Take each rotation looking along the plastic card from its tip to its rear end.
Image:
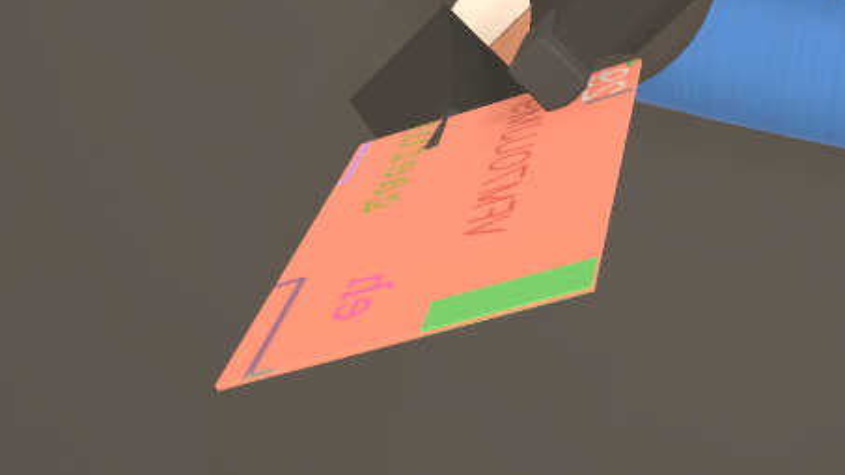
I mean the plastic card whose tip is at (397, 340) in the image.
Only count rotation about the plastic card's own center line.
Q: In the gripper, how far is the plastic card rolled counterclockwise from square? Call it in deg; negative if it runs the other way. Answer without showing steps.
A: -25.5

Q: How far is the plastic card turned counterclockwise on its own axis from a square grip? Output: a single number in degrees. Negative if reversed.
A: -25.5

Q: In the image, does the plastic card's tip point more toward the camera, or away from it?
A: toward
